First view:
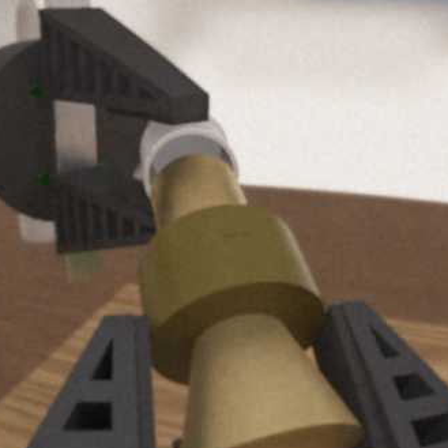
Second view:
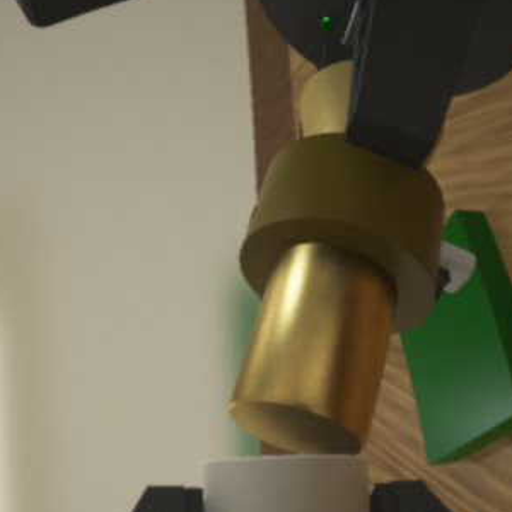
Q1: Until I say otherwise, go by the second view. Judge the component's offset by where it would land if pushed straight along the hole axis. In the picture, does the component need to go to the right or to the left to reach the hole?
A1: It needs to go to the left.

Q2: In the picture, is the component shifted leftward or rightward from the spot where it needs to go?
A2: It's shifted rightward.

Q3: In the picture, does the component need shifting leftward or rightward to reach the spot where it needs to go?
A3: It needs shifting leftward.

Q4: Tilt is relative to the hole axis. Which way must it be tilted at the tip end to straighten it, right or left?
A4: right

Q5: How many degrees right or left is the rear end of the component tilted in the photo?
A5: 17.5° right.

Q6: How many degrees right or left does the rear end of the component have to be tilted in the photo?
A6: 17.5° left.

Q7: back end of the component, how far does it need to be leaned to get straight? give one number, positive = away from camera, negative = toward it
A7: -12.4°

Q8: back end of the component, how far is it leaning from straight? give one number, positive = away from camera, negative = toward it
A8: +12.4°
